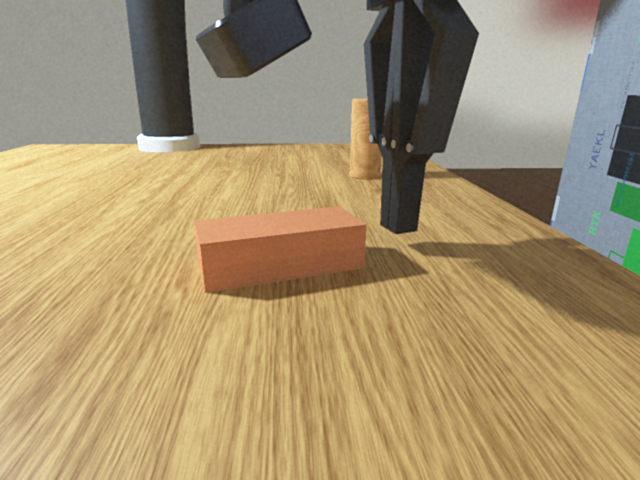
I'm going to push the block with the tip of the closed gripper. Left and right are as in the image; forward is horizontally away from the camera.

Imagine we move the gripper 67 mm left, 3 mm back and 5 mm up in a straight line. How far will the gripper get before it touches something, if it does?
About 28 mm
